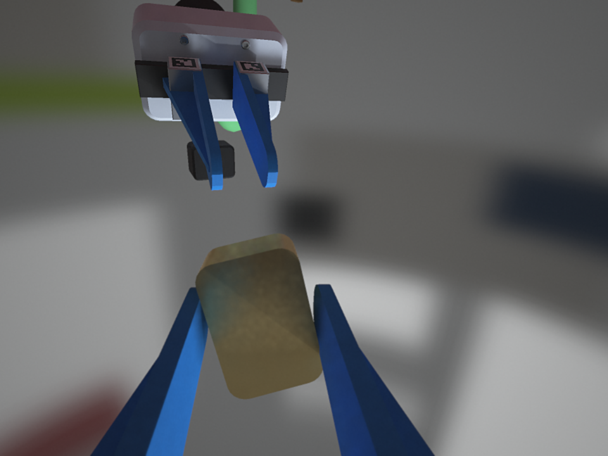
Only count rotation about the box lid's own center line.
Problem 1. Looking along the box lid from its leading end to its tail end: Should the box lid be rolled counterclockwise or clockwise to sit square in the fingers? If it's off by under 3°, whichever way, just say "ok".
Counterclockwise

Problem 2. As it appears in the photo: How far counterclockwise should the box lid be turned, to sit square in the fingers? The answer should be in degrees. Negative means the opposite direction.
-13

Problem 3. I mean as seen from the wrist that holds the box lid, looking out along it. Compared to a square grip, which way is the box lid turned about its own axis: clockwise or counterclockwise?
Counterclockwise

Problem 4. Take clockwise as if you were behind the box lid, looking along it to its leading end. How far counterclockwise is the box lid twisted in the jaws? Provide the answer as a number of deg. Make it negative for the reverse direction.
13
